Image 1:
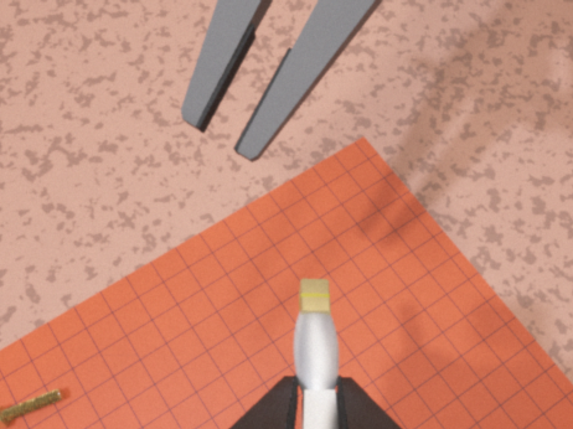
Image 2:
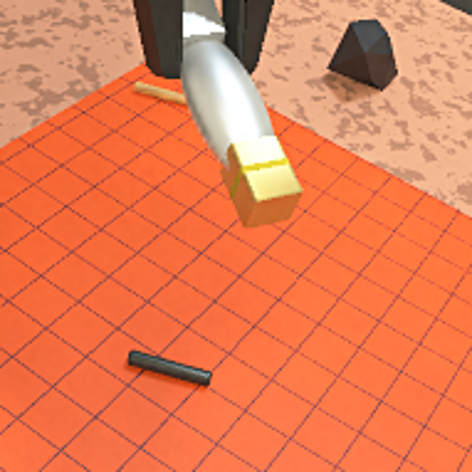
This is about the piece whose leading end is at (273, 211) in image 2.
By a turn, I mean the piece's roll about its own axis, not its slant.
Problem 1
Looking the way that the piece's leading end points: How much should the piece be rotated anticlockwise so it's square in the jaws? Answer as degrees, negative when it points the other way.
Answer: 6
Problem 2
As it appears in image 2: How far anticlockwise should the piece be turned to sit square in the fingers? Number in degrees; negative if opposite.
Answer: -6
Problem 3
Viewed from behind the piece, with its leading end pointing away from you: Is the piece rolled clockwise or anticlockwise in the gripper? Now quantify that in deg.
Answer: 6° clockwise
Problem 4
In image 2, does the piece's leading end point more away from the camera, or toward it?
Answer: Toward
